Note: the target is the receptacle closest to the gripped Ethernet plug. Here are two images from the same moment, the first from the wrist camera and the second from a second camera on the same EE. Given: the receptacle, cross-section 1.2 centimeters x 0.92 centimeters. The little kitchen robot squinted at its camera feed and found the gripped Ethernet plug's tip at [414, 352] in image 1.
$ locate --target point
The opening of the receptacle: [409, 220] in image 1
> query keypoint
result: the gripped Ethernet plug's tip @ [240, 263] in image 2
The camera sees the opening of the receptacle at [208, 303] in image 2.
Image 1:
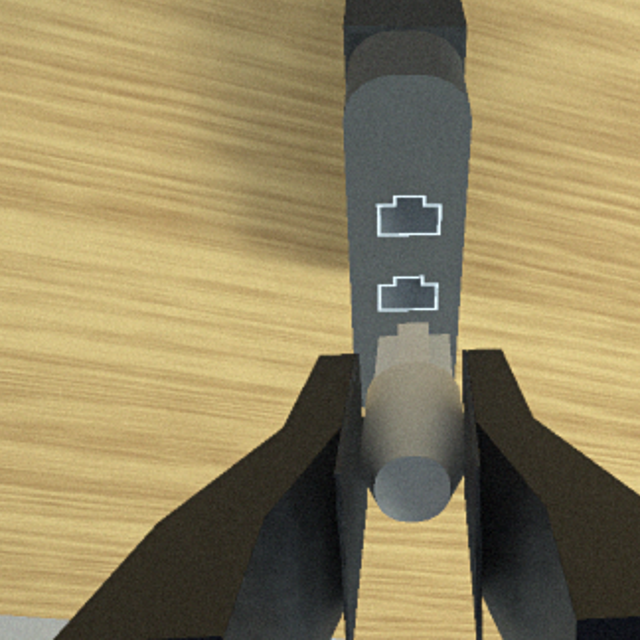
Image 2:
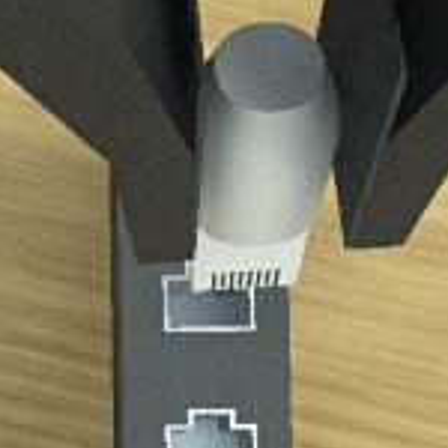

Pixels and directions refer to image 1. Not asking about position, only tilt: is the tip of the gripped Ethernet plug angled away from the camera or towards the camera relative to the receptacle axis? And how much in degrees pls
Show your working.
If it were straight, the gripped Ethernet plug would be seen about 48° from end-on
It's seen about 29° from end-on
Its rear end leans 48 - 29 = 19° towards the camera, so its tip points away from the camera
Answer: Away, 19°
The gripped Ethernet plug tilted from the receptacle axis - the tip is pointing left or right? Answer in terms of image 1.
Right
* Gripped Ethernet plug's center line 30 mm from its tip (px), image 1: [412, 470]
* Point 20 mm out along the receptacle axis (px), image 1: [412, 287]
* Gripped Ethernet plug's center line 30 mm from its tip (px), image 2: [265, 93]
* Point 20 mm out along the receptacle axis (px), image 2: [225, 279]
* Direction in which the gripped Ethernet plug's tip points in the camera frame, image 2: [0.04, 0.36, 0.93]
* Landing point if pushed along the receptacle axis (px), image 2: [208, 308]
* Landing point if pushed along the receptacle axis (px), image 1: [408, 222]
